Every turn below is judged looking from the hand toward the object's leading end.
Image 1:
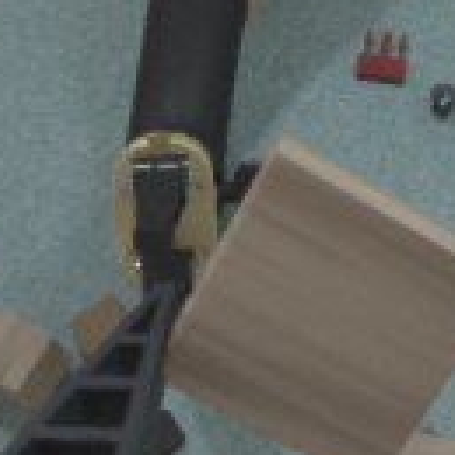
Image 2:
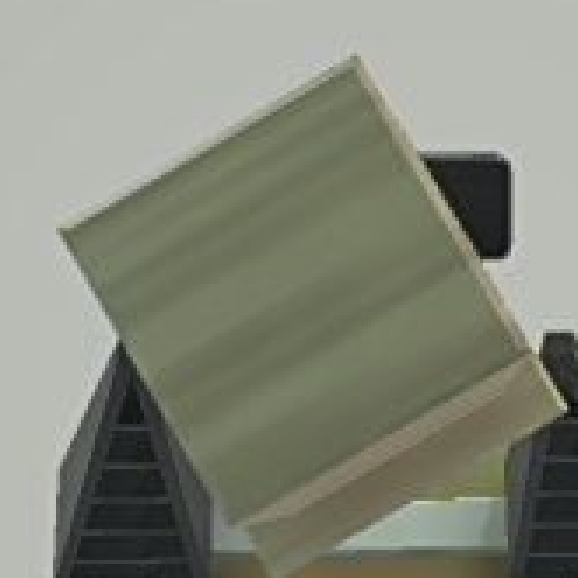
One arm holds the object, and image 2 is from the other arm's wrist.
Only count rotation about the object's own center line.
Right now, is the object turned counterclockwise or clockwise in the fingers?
clockwise
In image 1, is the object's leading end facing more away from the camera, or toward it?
away
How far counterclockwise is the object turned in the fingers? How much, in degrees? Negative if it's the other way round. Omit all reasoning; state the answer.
-29.3
